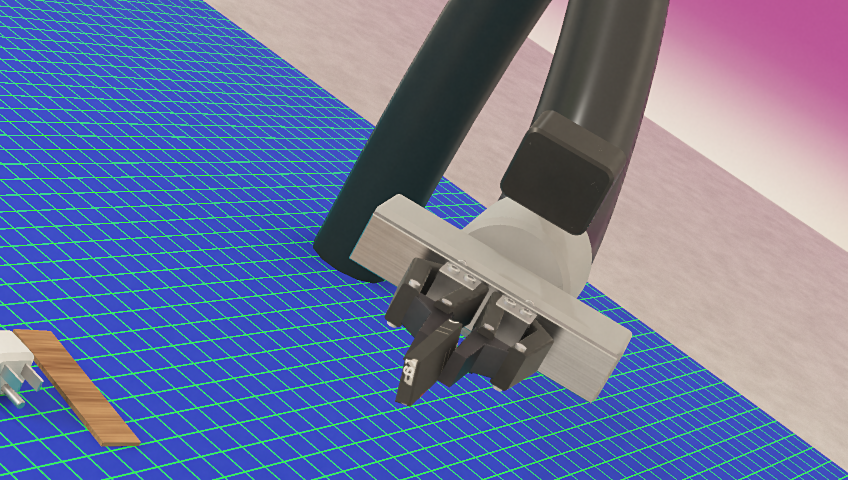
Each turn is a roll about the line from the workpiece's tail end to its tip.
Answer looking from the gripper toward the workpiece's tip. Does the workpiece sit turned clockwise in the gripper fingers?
yes

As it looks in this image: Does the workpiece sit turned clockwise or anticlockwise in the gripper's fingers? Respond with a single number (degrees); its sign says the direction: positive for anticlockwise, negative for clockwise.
+14.8

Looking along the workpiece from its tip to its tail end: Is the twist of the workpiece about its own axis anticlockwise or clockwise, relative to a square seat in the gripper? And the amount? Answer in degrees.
14.8 degrees anticlockwise

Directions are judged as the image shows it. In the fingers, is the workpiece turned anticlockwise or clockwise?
anticlockwise
